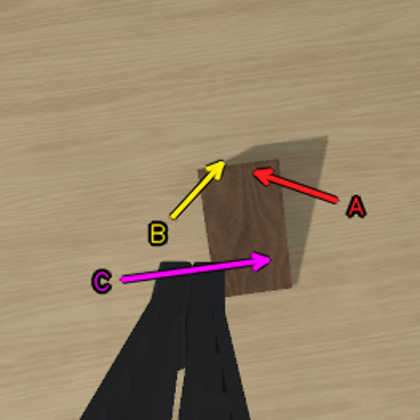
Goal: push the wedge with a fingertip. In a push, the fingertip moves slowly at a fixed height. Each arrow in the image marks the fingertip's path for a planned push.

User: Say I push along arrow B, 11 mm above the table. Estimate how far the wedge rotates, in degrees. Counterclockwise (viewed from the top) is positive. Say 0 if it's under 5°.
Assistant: -29
